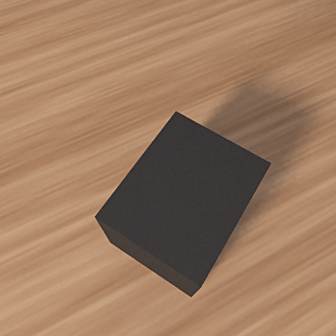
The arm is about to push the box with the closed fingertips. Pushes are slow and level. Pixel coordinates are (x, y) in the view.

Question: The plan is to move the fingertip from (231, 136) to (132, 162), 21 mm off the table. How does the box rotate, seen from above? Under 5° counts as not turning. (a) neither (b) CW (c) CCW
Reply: c
